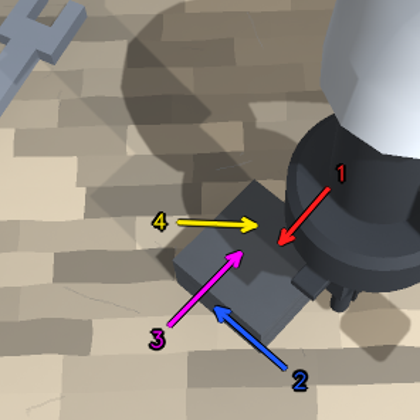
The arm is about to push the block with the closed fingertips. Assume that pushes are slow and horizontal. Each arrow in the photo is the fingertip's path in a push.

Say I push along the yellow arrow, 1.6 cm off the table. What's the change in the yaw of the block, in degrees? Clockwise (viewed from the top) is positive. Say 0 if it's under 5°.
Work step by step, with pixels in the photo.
The push goes from (179, 222) to (254, 225).
In the photo, it goes mostly right.
The center of mass is at (257, 266).
The push's line passes above the center of mass.
Pushing right, above the center of mass, turns it clockwise.
Answer: 19
